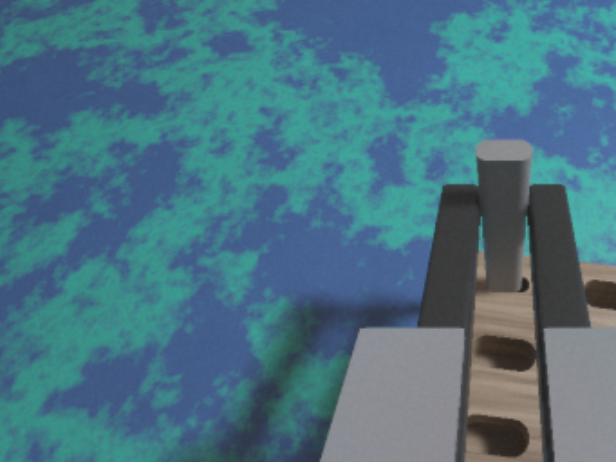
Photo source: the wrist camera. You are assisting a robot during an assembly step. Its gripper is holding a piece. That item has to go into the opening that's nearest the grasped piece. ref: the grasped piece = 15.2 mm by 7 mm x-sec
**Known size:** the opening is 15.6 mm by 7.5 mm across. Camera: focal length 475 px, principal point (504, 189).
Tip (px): (504, 284)
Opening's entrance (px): (511, 283)
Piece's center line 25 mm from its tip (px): (504, 261)
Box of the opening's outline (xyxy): [494, 274, 529, 292]
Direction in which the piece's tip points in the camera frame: [0.00, 0.54, 0.84]
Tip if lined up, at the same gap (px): (511, 283)
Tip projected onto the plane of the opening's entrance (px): (503, 284)

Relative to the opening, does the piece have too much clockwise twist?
No.

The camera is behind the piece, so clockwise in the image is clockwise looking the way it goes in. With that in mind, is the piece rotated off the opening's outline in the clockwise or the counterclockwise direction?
It's rotated off in the counterclockwise direction.

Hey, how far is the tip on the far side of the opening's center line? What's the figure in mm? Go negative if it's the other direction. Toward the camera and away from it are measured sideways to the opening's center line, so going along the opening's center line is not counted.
-1.1

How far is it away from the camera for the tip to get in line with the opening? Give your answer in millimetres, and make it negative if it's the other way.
1.1

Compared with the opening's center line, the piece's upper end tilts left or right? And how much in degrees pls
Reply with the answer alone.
1° left

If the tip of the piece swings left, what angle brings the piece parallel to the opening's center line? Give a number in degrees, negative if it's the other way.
1
